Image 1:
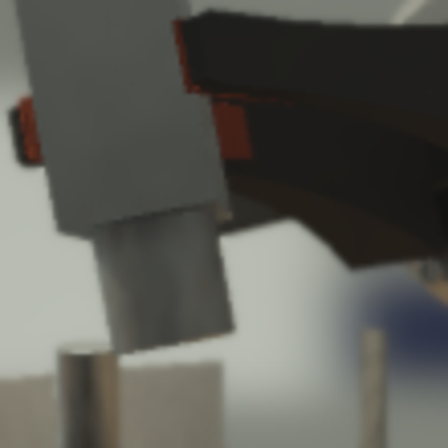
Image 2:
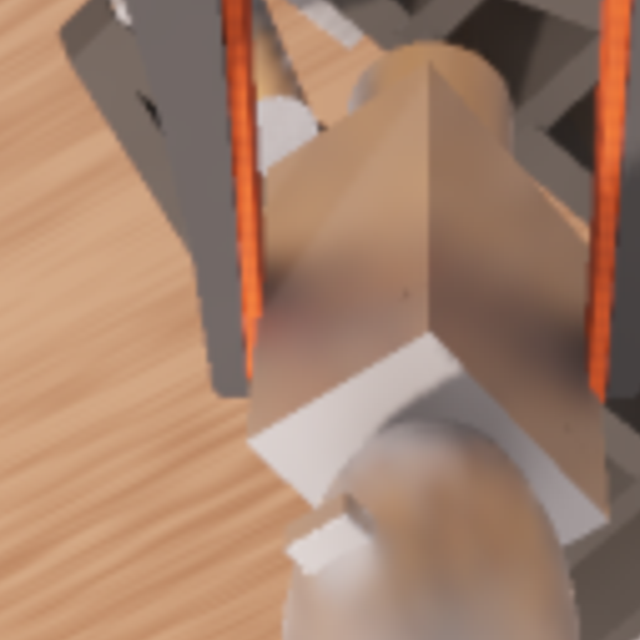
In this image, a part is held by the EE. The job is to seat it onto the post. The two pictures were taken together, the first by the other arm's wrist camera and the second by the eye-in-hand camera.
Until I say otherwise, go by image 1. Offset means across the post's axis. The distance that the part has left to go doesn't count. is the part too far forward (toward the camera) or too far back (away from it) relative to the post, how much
too far forward, 6.9 mm

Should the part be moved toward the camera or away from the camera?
away from the camera

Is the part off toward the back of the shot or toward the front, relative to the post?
Toward the front

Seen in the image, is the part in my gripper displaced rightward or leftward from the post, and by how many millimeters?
Rightward, 8.1 mm

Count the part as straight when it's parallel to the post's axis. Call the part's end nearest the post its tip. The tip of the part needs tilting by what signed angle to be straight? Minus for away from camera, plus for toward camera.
-11°

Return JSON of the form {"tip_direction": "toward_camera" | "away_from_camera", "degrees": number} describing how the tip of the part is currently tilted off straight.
{"tip_direction": "toward_camera", "degrees": 11}

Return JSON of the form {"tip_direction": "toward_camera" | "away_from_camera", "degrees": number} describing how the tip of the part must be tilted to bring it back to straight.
{"tip_direction": "away_from_camera", "degrees": 11}

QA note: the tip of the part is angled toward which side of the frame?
Right
